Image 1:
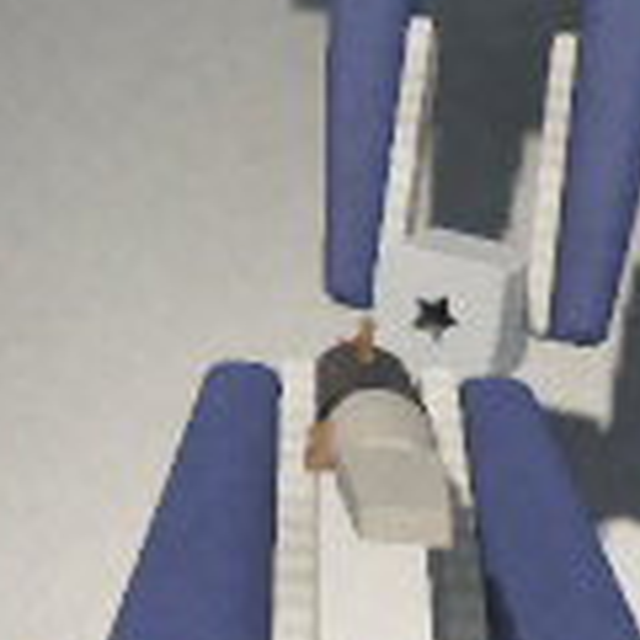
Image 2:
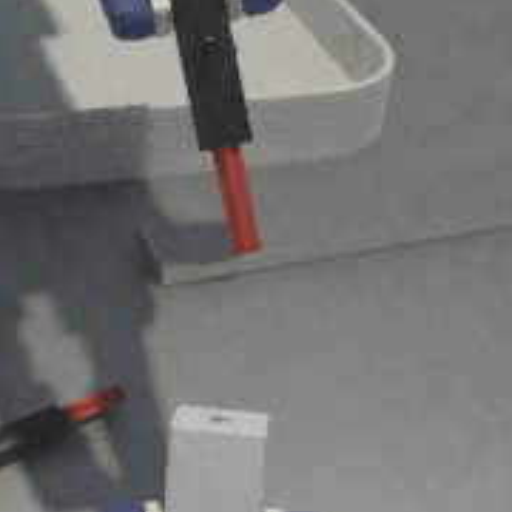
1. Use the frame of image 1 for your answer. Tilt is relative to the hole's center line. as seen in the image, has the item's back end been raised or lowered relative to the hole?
it's been raised.

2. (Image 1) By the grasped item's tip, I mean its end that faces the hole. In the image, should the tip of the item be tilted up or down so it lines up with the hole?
up

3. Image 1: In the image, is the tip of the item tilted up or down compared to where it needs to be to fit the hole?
down

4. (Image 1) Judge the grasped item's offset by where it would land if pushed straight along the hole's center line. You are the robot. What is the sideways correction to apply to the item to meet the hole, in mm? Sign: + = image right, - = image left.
+3 mm

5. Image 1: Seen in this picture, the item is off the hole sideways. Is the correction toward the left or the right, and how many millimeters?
Toward the right, 3 mm

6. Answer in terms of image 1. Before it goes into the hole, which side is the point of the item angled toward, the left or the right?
It's angled toward the left.
